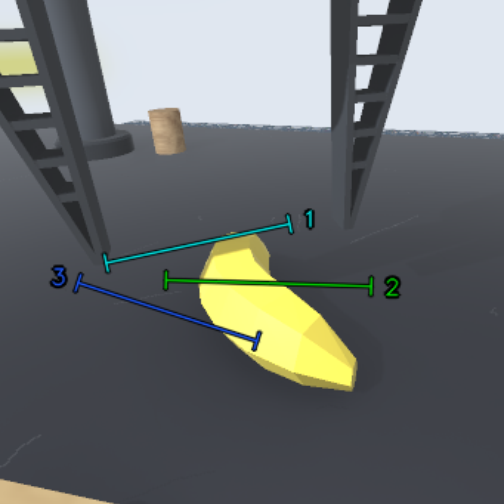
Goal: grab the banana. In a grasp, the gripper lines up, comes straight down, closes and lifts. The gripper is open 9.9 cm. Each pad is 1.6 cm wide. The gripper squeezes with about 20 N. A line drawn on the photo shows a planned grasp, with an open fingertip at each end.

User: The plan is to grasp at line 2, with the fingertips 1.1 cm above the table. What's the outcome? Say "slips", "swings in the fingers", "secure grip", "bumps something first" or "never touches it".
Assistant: secure grip
